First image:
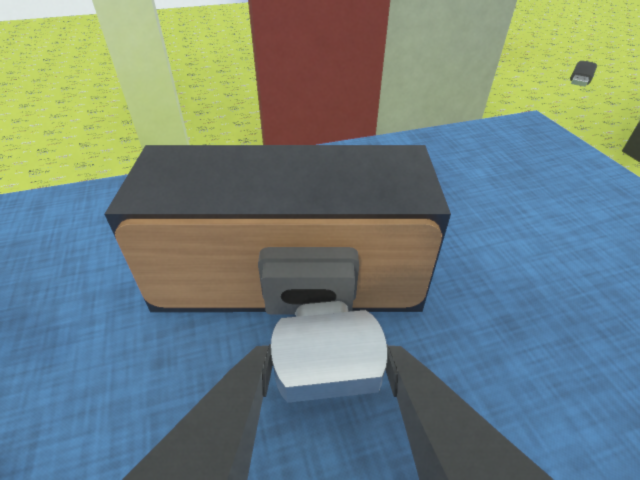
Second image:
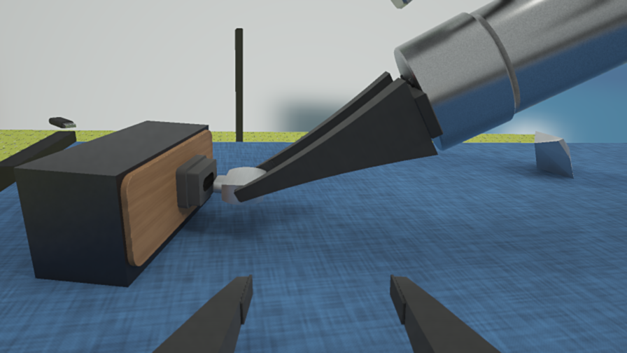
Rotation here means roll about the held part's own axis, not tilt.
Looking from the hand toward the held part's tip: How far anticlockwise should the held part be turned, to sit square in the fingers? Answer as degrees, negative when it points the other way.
0
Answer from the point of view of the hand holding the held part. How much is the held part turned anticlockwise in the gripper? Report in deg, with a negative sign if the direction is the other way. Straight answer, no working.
0
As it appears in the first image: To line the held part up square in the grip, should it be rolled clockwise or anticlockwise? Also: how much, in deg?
0°
